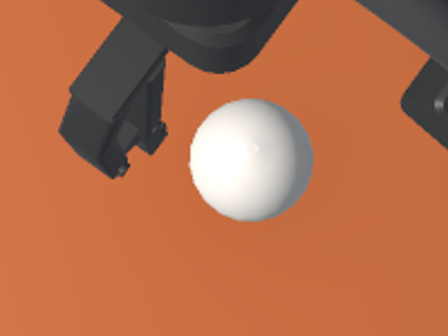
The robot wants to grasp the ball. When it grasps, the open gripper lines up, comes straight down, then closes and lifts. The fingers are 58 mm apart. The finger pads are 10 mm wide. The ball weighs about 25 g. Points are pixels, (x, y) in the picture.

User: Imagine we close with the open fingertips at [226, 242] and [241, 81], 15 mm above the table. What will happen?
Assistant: It's held firmly, and lifts cleanly.
